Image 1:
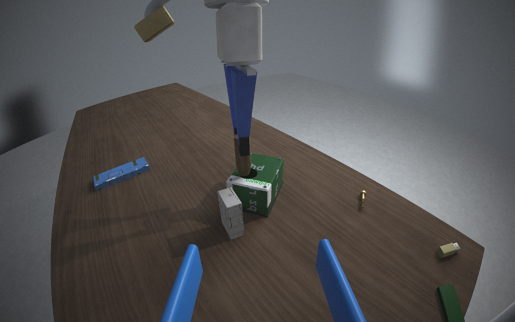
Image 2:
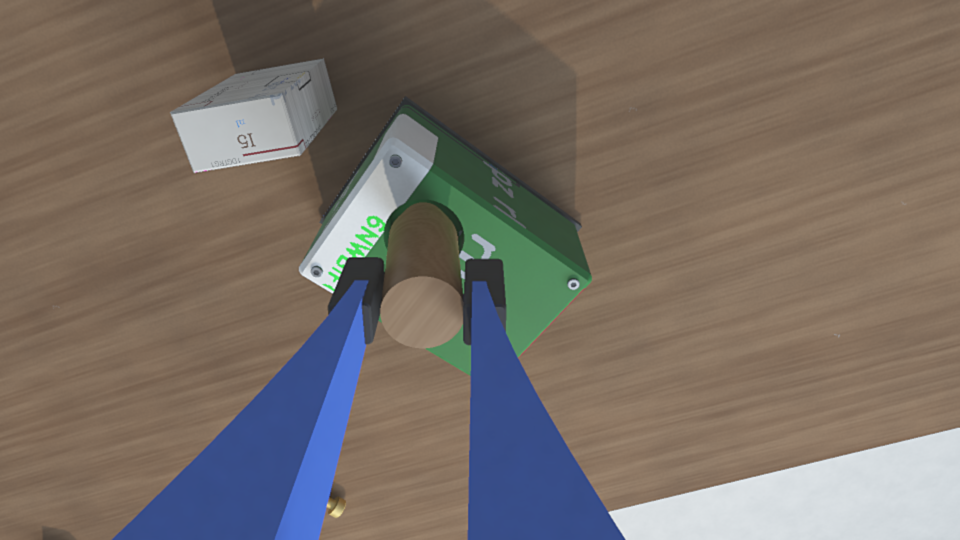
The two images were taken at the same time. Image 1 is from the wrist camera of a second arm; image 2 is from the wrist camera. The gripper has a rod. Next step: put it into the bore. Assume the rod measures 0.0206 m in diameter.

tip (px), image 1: [244, 173]
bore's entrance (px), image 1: [248, 173]
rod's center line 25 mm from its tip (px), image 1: [243, 157]
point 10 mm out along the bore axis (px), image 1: [247, 167]
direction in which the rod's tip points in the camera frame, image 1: [0.03, 0.88, 0.47]
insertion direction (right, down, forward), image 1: [0.01, 0.85, 0.53]
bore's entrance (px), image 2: [423, 237]
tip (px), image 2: [423, 222]
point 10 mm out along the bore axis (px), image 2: [421, 250]
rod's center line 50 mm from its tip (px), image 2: [422, 303]
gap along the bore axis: 0.7 mm
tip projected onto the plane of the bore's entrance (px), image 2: [423, 221]
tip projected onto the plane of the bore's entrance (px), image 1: [244, 173]
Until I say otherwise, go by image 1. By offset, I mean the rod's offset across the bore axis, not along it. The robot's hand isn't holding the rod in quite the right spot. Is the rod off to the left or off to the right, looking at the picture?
It's off to the left.
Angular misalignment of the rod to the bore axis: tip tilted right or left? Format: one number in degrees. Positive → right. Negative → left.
1
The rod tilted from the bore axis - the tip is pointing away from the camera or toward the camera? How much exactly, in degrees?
toward, 4°
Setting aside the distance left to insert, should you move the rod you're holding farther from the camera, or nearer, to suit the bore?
Farther
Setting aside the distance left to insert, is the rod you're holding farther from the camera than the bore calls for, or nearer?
Nearer
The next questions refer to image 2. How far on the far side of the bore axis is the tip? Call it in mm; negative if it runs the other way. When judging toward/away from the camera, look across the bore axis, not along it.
-5.3
